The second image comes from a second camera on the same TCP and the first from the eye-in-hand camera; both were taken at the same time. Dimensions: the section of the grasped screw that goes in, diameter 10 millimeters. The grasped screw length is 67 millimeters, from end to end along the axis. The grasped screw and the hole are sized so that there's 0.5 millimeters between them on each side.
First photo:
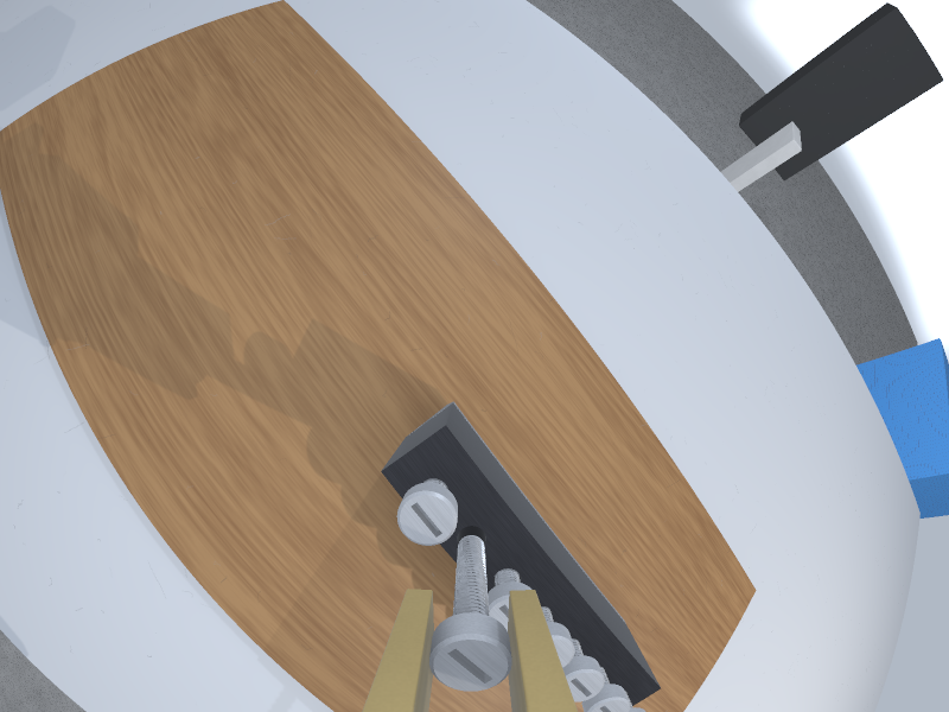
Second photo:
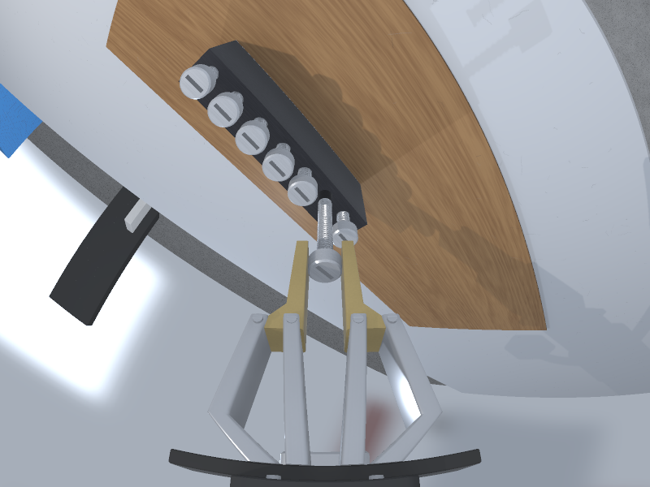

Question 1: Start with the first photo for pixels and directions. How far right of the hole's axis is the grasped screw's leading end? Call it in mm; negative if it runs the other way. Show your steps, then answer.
Tip at [471, 546], hole at [471, 538]
Gap along the axis ≈ 8.2 mm
Pushed straight in, it lands at [471, 537]
Its miss has a component of 0.3 px left
Scale that way ≈ 2.65 px/mm
Offset = 0.3 / 2.65 = 0.1 mm
Final answer: -0.1
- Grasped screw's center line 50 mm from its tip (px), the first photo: [470, 626]
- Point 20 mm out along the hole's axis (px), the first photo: [471, 563]
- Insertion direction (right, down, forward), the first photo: [0.00, -0.02, 1.00]
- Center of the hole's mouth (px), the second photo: [324, 196]
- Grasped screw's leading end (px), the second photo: [324, 203]
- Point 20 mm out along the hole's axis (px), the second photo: [324, 212]
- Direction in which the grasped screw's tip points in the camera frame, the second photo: [0.00, -0.67, 0.74]
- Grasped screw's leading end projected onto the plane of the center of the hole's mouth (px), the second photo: [324, 197]
